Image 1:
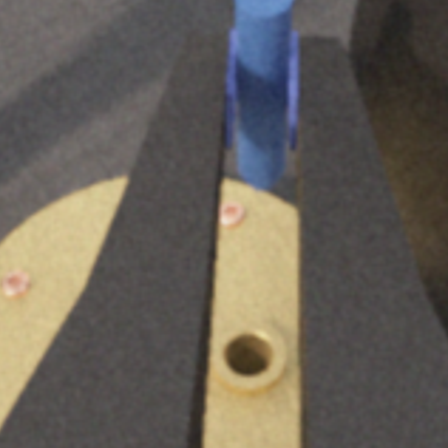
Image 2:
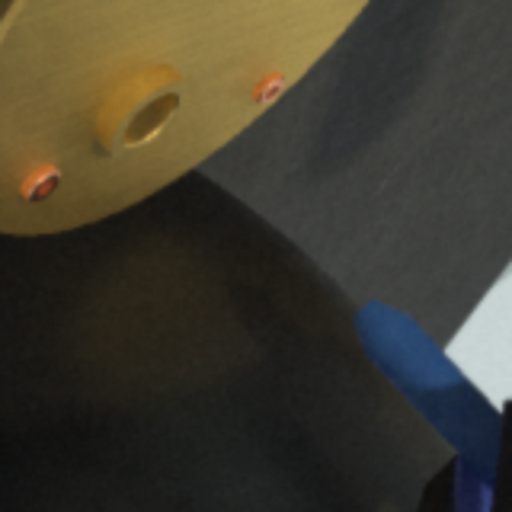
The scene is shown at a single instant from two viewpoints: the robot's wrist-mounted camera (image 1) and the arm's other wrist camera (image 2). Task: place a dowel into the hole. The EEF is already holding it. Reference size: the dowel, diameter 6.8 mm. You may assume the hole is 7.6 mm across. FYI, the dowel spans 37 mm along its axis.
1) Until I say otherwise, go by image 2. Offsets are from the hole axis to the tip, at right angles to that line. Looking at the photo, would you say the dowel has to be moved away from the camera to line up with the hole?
No
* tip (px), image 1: (261, 181)
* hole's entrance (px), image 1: (249, 353)
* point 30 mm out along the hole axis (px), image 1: (249, 250)
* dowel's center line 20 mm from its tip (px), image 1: (262, 90)
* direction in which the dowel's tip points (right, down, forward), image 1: [-0.02, 0.61, 0.79]
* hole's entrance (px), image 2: (151, 120)
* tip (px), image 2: (363, 310)
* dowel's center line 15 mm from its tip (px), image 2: (453, 404)
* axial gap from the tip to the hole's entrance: 30.8 mm
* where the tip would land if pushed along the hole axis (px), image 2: (191, 129)
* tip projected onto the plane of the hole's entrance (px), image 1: (259, 293)

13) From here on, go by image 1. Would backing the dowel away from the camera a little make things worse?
Yes

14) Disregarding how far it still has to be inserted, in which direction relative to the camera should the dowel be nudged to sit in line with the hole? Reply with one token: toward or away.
toward
